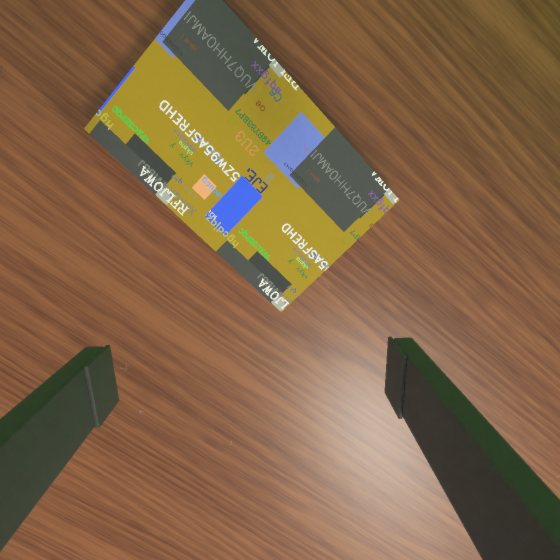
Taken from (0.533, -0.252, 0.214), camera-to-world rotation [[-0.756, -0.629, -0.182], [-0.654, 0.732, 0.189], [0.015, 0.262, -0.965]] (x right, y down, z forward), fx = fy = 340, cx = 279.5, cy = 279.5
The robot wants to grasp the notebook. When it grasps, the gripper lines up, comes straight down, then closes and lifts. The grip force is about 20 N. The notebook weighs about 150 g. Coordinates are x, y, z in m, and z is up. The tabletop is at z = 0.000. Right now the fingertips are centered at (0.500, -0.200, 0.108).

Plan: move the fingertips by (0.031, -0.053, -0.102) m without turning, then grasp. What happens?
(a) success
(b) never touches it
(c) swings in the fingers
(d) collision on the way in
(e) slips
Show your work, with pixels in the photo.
Open fingertips: (199, 191) and (358, 187)
Their height above the table: 0.007 m
Way in: a finger hits the notebook at (196, 210).
Answer: d
